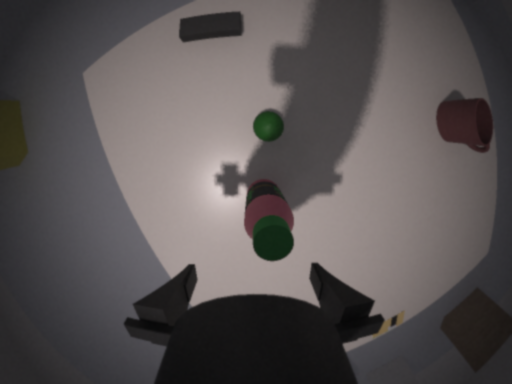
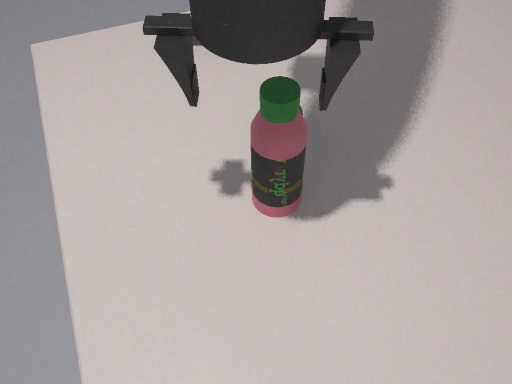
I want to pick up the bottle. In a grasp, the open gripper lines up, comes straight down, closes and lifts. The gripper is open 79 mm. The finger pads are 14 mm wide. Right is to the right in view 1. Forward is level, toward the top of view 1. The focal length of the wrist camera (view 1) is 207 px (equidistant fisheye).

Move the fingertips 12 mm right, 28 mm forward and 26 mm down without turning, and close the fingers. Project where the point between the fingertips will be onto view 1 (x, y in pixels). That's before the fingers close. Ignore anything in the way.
[269, 221]

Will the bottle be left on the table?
No.

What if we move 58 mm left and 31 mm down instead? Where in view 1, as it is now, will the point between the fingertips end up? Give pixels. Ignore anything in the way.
[184, 249]

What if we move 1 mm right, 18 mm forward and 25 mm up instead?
[256, 274]

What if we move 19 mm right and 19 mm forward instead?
[282, 249]

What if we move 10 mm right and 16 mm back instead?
[266, 289]

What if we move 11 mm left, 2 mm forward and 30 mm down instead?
[239, 248]

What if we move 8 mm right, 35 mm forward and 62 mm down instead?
[261, 198]

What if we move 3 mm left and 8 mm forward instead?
[248, 263]

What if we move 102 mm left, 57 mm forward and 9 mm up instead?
[98, 196]
